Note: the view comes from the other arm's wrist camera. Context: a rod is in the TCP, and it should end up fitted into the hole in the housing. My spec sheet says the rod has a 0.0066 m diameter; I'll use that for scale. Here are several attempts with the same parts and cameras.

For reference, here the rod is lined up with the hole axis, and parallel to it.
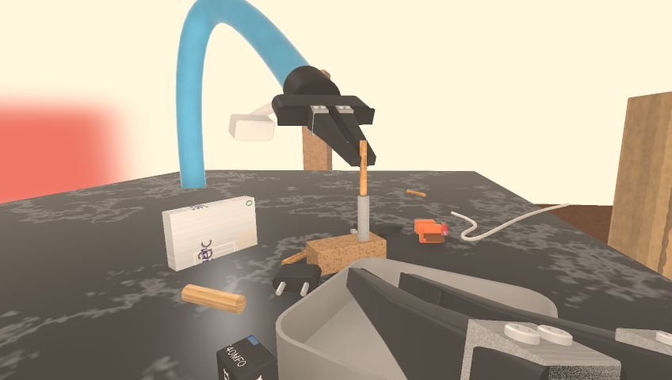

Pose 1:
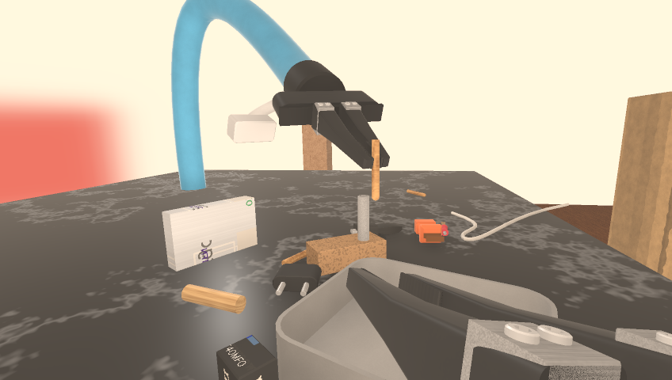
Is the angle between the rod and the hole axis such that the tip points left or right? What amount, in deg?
0°
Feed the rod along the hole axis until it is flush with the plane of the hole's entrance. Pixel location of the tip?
(375, 201)

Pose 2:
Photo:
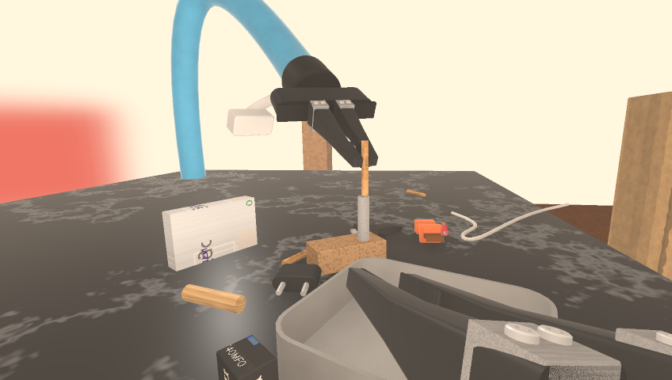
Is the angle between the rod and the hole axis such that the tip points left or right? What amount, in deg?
0°
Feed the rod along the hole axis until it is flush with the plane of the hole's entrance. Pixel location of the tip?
(365, 196)
